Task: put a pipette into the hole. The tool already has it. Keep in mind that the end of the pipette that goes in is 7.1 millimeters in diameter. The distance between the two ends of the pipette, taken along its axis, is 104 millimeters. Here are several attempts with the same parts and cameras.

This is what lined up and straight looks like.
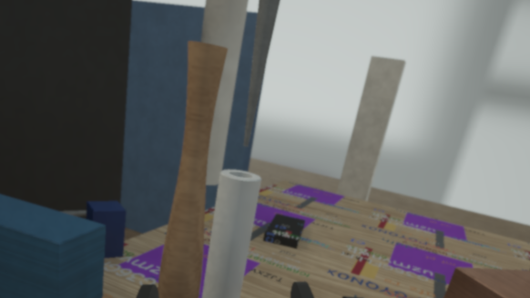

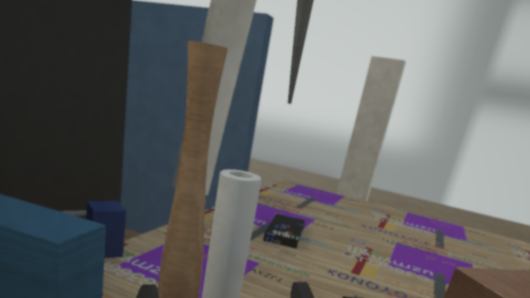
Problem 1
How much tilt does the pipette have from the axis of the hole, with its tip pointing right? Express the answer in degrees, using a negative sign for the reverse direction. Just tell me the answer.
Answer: 3
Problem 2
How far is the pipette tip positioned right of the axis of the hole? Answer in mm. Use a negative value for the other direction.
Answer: 11
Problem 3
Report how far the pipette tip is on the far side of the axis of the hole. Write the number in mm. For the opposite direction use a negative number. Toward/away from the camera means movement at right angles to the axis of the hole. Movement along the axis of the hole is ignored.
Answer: -3
